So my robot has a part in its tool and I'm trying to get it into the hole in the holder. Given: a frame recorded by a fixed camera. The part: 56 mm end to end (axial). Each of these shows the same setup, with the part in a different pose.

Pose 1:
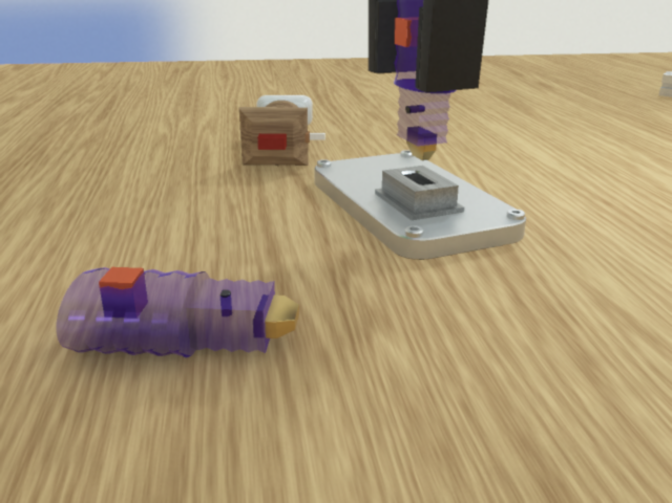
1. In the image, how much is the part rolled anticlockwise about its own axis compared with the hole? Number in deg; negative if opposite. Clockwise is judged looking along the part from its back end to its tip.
0.0

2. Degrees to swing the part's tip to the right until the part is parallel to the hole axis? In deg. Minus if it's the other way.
0.0

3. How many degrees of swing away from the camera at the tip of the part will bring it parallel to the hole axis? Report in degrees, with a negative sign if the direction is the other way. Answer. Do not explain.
0.0

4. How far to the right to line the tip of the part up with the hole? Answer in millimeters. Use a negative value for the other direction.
0.0

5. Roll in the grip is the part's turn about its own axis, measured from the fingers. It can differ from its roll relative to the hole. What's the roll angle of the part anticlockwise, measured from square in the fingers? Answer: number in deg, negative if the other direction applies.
0.0
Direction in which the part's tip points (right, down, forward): [-0.01, 0.91, 0.42]

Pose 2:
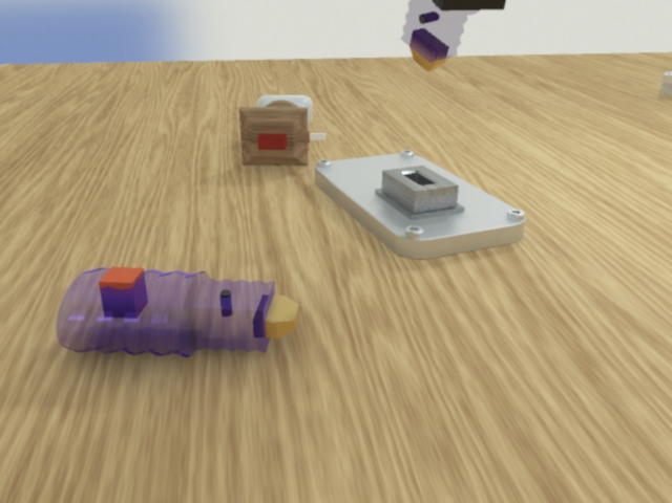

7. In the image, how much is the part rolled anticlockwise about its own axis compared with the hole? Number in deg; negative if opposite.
13.7

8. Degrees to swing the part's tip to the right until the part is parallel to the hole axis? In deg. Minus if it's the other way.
9.8

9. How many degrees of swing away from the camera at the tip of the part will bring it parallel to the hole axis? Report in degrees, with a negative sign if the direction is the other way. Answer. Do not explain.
-21.3

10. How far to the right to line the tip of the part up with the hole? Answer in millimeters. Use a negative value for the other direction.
0.5
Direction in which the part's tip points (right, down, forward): [-0.14, 0.68, 0.72]

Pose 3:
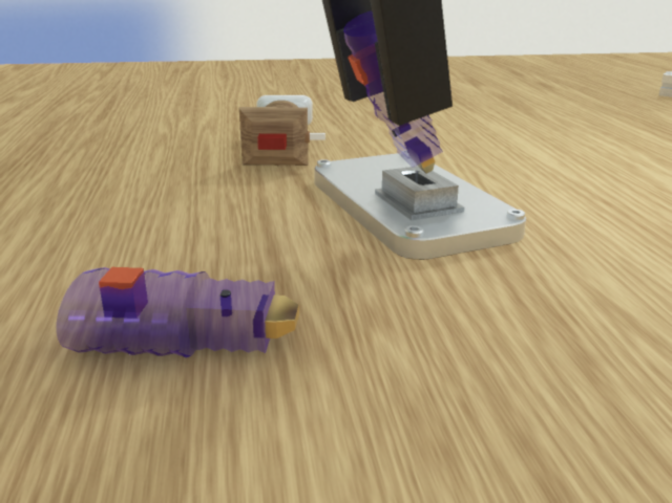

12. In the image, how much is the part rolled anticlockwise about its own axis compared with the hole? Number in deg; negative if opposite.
-7.6

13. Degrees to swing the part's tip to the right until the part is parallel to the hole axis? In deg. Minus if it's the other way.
-21.0

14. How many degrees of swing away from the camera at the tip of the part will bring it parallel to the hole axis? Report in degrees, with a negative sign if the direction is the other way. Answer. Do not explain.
-13.0

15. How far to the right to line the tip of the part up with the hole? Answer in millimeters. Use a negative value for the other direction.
-2.1

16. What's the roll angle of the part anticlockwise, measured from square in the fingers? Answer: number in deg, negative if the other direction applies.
-7.6
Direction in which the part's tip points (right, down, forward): [0.37, 0.76, 0.53]

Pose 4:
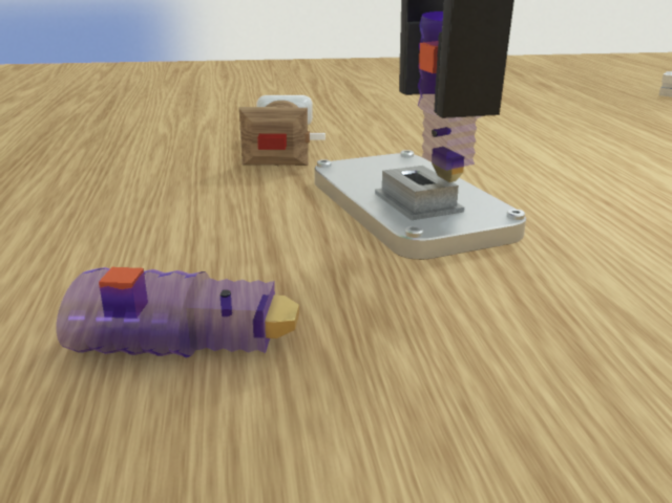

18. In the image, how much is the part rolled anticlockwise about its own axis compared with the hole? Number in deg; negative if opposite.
2.9

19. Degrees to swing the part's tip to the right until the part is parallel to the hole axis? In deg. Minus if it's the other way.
-1.6

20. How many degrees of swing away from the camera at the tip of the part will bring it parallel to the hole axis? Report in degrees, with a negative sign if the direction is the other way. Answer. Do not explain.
-3.3

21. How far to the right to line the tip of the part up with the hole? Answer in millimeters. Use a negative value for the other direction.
-10.0

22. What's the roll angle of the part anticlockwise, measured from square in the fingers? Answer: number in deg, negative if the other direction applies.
12.0
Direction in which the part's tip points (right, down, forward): [0.03, 0.89, 0.46]

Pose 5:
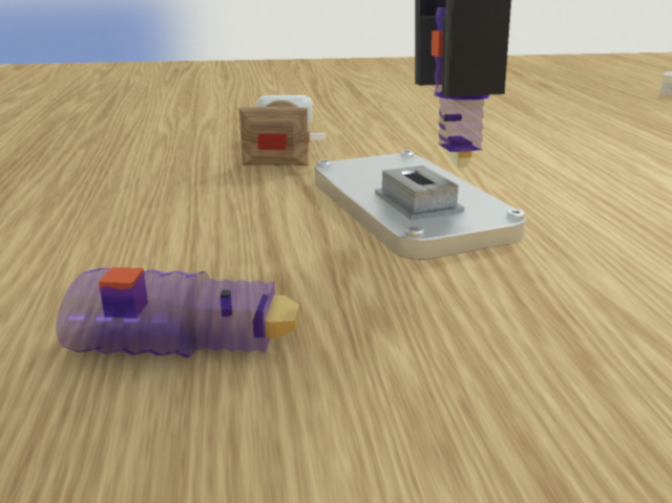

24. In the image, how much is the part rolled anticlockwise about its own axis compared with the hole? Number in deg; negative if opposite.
-14.0

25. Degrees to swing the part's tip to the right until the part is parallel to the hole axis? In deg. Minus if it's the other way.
-2.6

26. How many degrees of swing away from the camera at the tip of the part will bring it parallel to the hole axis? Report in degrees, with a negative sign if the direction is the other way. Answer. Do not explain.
4.2

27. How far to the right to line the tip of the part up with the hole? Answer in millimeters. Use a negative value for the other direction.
-14.4

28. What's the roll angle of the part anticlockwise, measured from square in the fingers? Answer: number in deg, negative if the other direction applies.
0.0
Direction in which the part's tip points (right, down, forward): [0.03, 0.94, 0.34]

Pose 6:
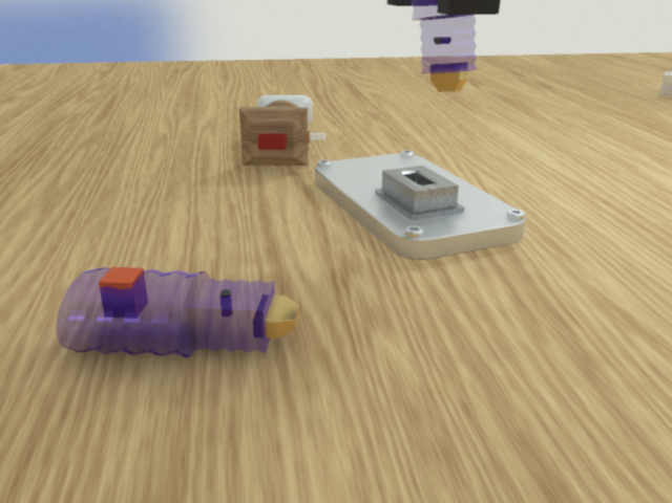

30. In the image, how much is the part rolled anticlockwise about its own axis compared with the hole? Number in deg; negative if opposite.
20.4

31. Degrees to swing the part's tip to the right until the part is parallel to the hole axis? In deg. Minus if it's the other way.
-5.6

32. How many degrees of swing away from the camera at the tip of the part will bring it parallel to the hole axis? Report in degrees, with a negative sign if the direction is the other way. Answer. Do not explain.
8.2

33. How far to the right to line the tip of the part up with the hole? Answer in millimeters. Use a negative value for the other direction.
-8.9
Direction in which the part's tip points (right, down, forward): [0.07, 0.96, 0.27]

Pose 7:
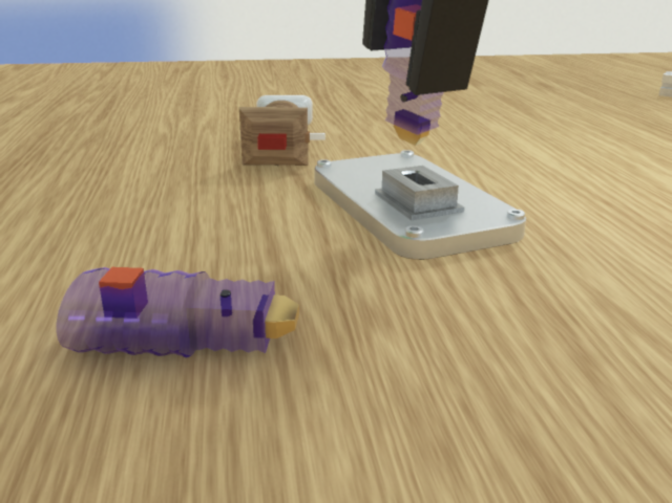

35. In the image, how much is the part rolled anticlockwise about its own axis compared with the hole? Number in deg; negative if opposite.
20.5

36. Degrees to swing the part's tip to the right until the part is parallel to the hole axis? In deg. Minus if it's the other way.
3.7

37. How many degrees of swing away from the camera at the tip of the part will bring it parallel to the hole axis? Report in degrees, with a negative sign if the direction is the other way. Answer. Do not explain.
-8.8

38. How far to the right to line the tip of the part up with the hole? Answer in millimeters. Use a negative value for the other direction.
4.2

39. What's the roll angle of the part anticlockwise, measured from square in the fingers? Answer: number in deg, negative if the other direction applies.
20.5
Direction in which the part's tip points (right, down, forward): [-0.06, 0.83, 0.56]

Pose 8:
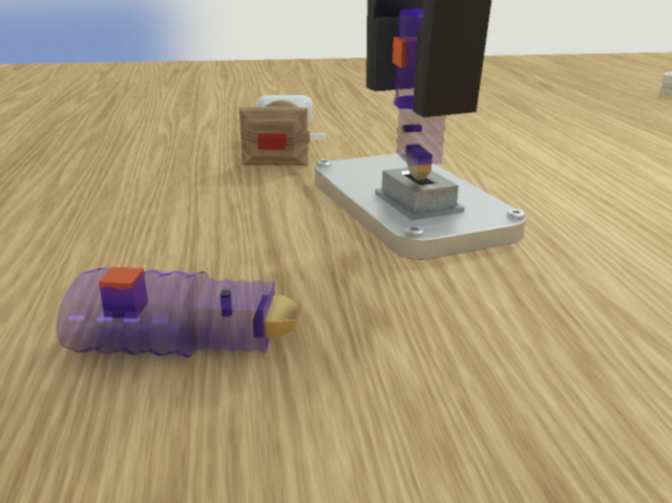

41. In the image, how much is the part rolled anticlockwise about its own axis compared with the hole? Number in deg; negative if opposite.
-7.8

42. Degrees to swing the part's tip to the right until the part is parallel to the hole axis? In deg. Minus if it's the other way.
0.9

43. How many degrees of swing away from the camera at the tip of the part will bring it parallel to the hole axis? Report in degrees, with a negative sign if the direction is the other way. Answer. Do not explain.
-2.0

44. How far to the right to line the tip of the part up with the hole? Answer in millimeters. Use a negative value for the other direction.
0.8

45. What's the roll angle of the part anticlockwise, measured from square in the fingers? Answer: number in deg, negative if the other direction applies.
-7.8
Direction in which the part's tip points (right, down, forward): [-0.02, 0.89, 0.45]
